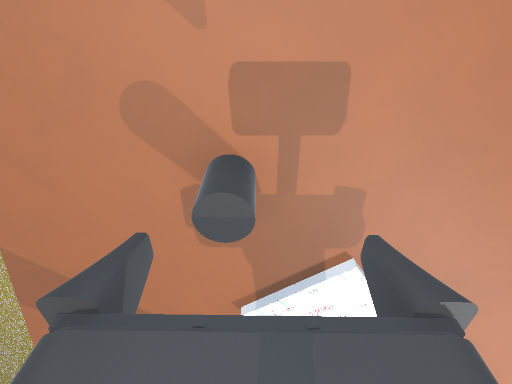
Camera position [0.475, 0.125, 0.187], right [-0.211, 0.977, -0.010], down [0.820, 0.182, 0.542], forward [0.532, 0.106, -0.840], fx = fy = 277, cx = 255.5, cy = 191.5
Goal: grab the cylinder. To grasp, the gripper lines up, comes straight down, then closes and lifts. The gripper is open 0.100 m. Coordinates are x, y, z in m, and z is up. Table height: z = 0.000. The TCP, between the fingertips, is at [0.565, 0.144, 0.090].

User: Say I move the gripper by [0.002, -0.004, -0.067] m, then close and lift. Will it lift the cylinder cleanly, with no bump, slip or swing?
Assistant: Yes

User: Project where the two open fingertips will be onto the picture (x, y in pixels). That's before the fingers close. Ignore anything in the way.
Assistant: [177, 176] and [324, 177]

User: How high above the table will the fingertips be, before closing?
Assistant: 0.024 m

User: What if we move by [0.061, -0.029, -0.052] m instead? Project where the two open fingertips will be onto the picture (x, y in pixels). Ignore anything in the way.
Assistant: [133, 248] and [268, 249]

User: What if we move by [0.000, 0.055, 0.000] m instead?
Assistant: [264, 262] and [467, 264]

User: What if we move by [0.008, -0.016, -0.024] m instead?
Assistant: [135, 219] and [316, 221]

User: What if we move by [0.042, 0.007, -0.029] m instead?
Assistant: [176, 262] and [331, 264]

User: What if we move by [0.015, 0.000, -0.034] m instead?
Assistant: [169, 222] and [334, 224]

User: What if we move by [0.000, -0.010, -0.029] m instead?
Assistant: [150, 205] and [329, 207]

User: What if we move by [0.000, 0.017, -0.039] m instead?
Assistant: [201, 203] and [368, 205]
